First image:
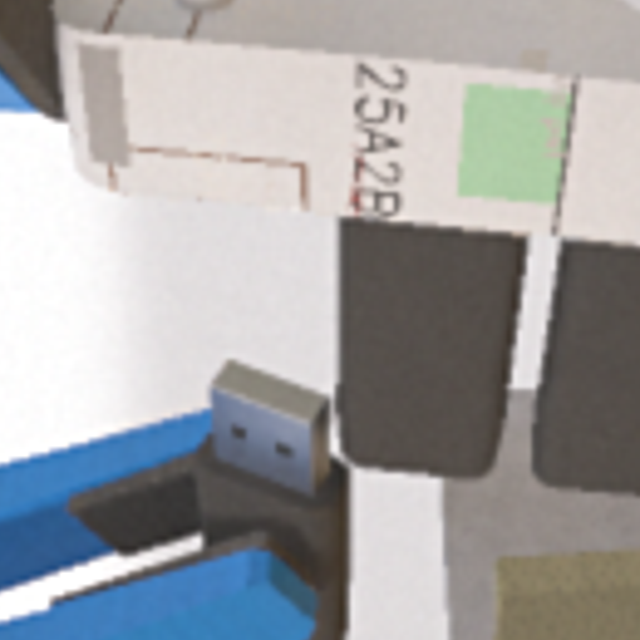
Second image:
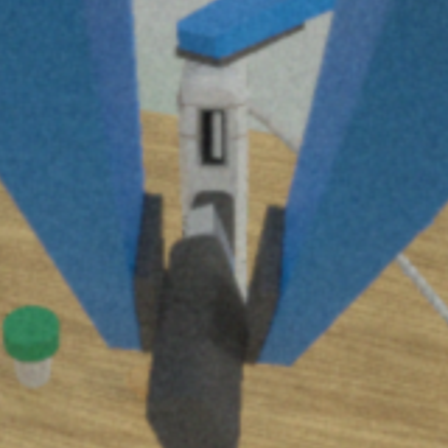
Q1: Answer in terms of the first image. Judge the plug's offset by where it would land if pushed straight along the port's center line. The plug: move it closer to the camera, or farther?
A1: Farther
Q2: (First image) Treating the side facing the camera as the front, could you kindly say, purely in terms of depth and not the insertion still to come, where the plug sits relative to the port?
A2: In front of it
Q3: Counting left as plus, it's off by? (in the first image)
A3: -4.3 mm
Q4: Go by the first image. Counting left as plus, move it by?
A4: 4.3 mm
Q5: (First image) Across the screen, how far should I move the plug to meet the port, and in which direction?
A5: 4.3 mm to the left
